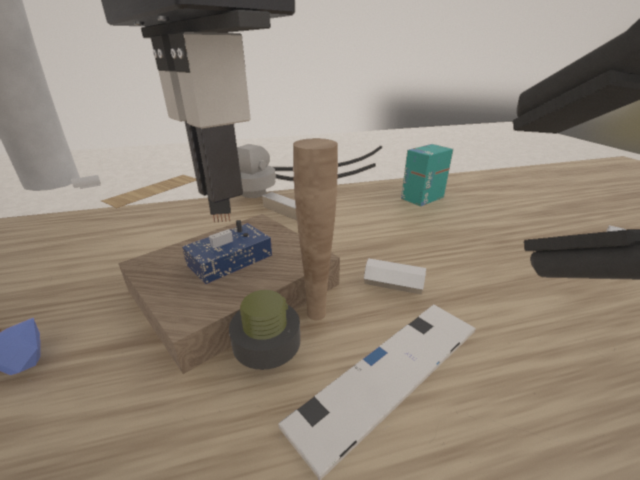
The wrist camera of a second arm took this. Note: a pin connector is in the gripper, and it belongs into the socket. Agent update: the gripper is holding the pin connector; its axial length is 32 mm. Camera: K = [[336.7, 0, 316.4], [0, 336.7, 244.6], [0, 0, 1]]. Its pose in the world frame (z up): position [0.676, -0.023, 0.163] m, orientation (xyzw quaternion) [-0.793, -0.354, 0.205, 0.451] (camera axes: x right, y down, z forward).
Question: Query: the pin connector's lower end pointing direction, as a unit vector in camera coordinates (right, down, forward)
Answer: [-0.03, 0.84, 0.54]
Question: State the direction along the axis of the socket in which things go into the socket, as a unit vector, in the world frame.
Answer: [0.00, 0.00, -1.00]
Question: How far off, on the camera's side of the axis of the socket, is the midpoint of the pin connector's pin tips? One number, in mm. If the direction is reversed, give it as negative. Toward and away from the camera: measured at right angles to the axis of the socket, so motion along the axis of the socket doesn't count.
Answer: -0.9
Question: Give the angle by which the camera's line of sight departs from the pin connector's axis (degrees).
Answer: 62
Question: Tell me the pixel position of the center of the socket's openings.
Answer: [220, 233]
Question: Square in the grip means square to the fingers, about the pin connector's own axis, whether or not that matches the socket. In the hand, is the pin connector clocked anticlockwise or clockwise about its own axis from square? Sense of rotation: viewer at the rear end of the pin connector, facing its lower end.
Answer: Clockwise
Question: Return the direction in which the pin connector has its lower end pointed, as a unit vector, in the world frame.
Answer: [-0.05, 0.00, -1.00]
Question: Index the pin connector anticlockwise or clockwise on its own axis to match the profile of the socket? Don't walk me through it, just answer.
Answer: Anticlockwise
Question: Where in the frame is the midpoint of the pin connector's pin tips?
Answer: [222, 221]
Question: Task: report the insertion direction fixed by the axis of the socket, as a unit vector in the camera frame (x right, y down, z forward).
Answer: [0.00, 0.86, 0.51]
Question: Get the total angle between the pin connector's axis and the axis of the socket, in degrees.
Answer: 3
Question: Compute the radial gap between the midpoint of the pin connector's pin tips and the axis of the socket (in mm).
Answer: 2.7
